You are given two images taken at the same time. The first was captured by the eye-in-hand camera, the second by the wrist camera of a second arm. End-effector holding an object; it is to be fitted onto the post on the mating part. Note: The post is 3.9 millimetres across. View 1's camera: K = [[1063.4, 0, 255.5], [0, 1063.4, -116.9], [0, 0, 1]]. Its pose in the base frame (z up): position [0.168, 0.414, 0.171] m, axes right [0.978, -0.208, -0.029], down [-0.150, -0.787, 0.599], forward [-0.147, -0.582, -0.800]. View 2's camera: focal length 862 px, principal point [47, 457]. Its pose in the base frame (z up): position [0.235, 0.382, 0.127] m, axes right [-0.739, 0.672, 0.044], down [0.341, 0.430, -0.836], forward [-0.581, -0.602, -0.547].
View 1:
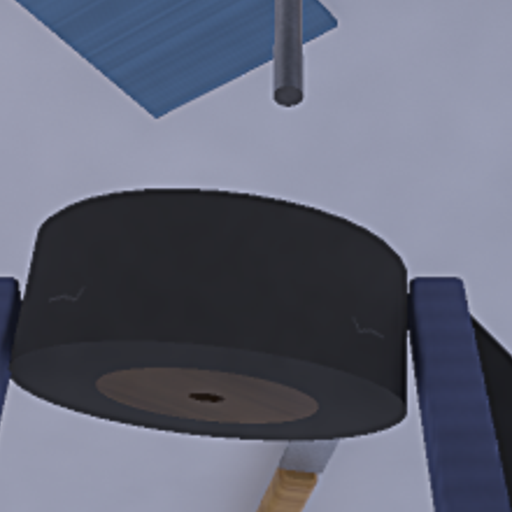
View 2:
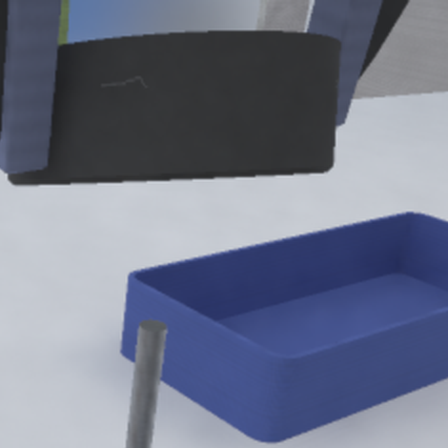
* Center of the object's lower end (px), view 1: [221, 258]
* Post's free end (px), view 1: [288, 96]
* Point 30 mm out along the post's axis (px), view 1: [286, 310]
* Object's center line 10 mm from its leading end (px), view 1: [212, 343]
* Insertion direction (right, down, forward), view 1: [0.03, -0.60, 0.80]
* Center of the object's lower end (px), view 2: [166, 178]
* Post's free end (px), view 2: [153, 325]
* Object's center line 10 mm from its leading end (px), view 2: [166, 103]
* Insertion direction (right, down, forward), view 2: [-0.04, 0.84, 0.55]
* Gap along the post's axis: 16.8 mm
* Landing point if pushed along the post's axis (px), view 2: [153, 289]
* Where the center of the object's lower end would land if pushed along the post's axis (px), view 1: [228, 148]
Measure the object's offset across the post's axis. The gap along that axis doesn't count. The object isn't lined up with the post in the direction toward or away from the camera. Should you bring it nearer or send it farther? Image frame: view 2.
Nearer
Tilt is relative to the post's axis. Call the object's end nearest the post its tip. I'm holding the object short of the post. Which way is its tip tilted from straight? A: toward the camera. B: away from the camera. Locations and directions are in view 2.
A
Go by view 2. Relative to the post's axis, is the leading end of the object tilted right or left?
Right
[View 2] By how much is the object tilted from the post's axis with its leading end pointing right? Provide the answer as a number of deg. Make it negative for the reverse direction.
7.0
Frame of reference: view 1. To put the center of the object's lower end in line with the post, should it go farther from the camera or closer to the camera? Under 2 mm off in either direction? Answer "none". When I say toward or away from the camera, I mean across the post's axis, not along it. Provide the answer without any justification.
Closer
